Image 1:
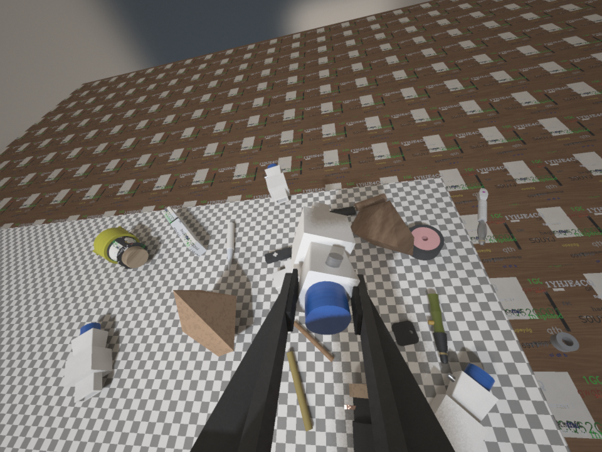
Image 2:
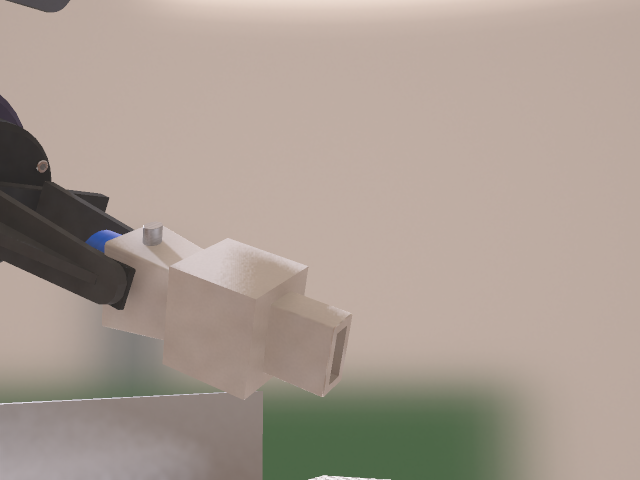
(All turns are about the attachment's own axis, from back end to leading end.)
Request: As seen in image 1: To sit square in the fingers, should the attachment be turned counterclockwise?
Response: yes
